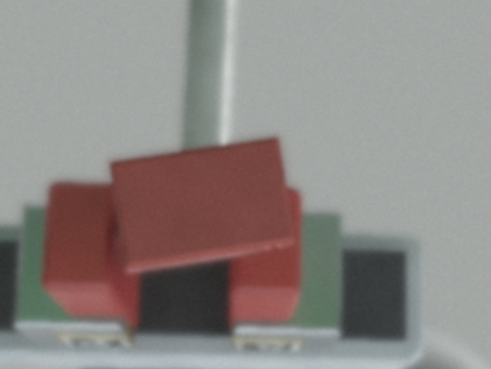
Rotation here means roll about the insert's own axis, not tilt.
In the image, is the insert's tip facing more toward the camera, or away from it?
toward
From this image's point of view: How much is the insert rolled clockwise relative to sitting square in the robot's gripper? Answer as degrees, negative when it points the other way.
-11
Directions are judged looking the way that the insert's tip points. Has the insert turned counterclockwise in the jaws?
no
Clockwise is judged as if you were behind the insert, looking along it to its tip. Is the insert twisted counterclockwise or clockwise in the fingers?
clockwise
